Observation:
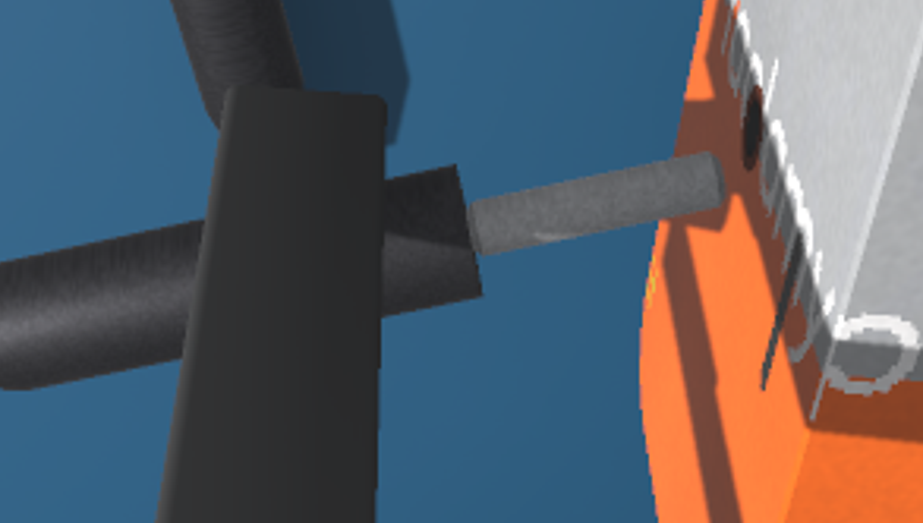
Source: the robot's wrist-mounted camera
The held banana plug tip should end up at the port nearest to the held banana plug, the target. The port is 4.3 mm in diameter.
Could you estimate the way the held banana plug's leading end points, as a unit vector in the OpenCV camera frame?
[0.97, -0.20, -0.12]

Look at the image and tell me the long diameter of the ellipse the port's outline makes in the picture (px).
59 px

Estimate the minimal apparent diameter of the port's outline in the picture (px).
13 px

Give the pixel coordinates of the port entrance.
(753, 128)

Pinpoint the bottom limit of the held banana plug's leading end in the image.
(725, 197)

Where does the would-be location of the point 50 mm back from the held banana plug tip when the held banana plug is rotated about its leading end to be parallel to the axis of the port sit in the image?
(9, 127)

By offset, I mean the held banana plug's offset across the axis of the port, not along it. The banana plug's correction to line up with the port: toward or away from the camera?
Away

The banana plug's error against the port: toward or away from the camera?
Toward

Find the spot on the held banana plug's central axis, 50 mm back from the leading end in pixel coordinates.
(41, 321)

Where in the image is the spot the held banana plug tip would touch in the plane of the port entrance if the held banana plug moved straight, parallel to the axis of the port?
(762, 180)

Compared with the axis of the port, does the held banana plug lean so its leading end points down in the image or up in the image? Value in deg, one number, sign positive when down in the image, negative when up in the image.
-16

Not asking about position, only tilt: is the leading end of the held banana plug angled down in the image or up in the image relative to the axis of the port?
Up

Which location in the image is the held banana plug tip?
(722, 177)

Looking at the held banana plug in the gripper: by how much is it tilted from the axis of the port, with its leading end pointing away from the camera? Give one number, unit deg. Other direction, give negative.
-5

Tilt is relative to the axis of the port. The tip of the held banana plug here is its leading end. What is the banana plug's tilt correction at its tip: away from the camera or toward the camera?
The tip needs 5° away from the camera.

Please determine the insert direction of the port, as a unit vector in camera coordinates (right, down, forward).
[1.00, 0.07, 0.00]
